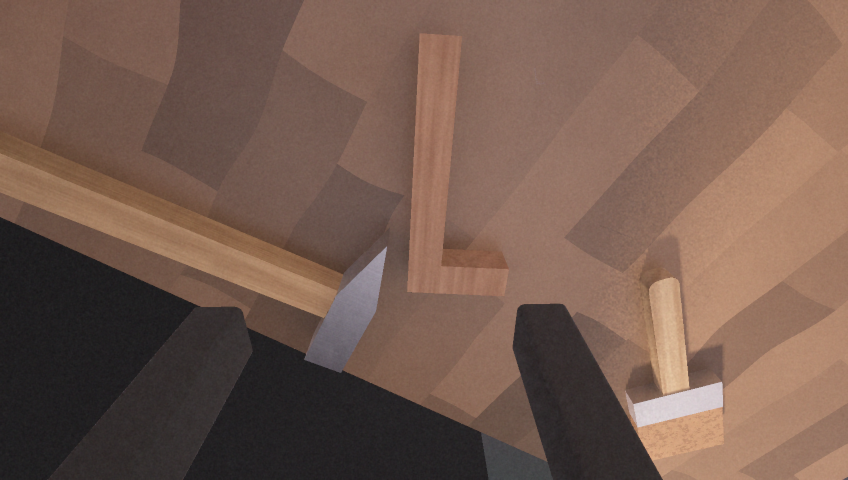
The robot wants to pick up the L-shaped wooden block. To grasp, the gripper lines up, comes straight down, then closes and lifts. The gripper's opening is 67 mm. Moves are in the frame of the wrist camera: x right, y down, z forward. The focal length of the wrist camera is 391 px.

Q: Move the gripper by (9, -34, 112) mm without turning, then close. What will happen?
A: It's held firmly, and lifts cleanly.

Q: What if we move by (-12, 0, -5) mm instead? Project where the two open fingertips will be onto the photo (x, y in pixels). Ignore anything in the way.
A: (193, 333) and (470, 330)

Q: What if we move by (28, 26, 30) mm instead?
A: (373, 386) and (576, 384)

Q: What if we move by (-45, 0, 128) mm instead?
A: (269, 278) and (385, 277)

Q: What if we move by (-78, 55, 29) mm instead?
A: (51, 474) and (256, 472)

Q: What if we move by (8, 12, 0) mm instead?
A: (280, 375) and (544, 372)

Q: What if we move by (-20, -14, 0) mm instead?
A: (169, 272) and (434, 270)

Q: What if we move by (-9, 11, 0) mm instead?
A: (213, 370) and (477, 367)
